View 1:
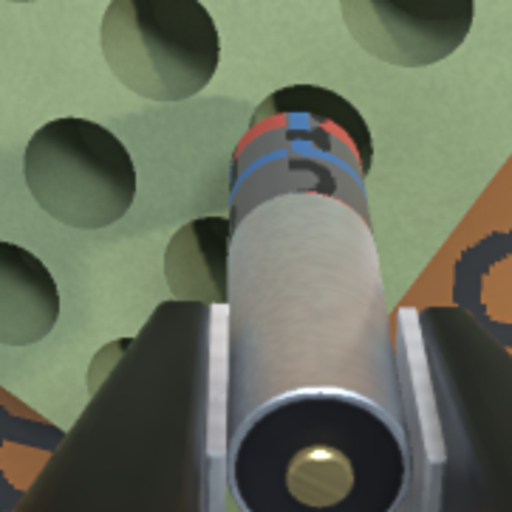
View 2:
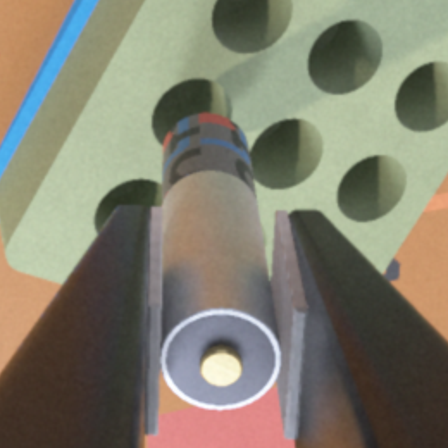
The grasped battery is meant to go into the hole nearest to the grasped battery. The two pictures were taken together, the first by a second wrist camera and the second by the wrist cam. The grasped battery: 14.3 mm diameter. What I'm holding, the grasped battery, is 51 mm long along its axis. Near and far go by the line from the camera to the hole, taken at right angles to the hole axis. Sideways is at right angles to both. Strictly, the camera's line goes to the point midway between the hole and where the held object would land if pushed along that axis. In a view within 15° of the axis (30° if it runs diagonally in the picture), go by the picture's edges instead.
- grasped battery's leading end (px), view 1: x=295, y=170
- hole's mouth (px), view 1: x=309, y=144
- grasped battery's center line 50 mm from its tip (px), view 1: x=319, y=471
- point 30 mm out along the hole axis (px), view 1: x=234, y=265
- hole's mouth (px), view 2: x=192, y=116
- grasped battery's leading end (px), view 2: x=205, y=150
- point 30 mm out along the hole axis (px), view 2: x=254, y=213
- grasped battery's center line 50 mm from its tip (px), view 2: x=220, y=361
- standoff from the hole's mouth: 9.6 mm
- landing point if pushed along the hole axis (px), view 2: x=188, y=123
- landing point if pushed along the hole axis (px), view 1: x=316, y=136
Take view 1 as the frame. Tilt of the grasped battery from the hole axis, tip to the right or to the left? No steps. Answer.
left
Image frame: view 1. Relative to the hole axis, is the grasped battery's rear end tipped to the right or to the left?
right
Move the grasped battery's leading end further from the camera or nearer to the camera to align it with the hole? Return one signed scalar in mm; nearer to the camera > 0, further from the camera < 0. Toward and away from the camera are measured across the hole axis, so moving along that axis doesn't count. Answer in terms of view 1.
-1.4
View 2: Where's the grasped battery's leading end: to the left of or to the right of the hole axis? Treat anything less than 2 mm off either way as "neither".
neither
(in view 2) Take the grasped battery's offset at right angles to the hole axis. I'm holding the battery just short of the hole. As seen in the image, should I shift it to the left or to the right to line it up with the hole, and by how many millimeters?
To the right, 1.2 mm
